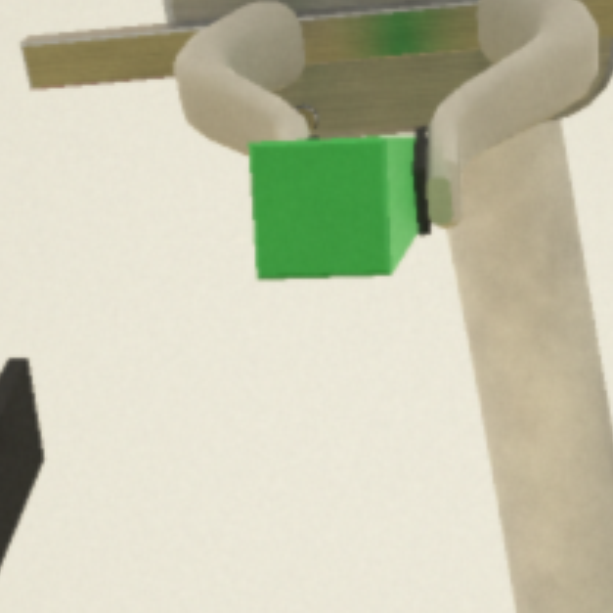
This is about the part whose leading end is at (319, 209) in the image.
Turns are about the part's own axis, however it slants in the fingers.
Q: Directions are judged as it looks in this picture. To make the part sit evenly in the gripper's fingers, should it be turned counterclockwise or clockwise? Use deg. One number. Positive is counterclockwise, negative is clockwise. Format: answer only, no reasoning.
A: 2
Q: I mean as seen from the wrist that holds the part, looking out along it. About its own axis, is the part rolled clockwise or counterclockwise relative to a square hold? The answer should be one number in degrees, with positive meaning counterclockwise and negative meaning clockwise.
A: 2
